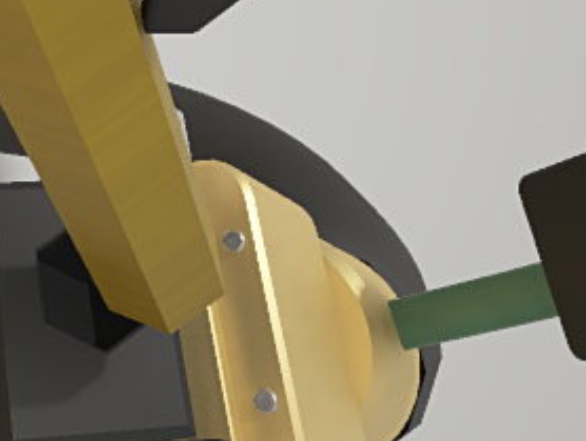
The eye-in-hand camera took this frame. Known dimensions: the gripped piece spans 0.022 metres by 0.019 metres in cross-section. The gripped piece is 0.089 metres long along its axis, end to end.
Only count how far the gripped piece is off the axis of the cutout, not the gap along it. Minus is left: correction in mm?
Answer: -6.6 mm
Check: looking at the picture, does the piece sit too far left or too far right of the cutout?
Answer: Too far right
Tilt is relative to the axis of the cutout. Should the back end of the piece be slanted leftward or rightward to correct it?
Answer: It should be slanted rightward.
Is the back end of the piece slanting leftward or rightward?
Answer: It slants leftward.
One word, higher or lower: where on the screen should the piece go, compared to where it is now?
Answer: higher
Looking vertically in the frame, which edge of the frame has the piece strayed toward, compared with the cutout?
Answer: The bottom edge
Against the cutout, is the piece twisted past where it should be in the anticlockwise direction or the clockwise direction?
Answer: clockwise
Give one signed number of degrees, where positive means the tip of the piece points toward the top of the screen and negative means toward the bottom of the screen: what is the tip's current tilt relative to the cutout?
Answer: -15
